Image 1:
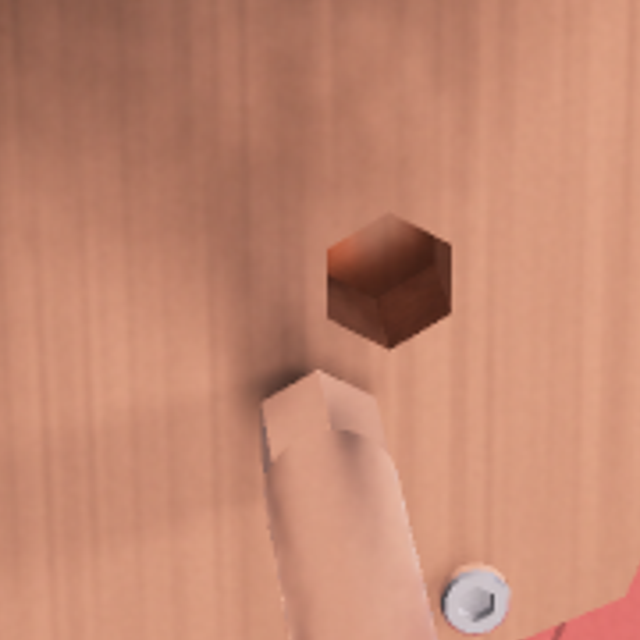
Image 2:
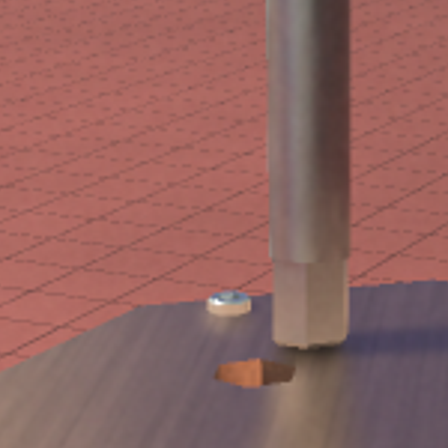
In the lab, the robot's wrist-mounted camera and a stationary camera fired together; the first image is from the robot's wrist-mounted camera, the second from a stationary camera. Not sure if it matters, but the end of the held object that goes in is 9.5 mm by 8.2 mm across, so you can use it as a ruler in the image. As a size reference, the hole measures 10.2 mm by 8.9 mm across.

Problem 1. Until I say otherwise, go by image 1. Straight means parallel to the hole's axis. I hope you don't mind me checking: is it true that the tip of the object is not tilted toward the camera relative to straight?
No

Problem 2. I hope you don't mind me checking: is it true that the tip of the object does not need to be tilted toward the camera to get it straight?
Yes

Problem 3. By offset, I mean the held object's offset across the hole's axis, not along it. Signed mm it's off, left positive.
7 mm

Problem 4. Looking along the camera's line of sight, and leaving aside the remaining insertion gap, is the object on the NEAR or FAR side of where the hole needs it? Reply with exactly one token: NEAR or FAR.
FAR

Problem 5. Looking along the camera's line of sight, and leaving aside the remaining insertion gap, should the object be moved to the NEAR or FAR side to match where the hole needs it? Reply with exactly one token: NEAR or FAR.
NEAR

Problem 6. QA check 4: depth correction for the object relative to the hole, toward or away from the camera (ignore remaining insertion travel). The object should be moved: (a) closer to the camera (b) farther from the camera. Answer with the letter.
a
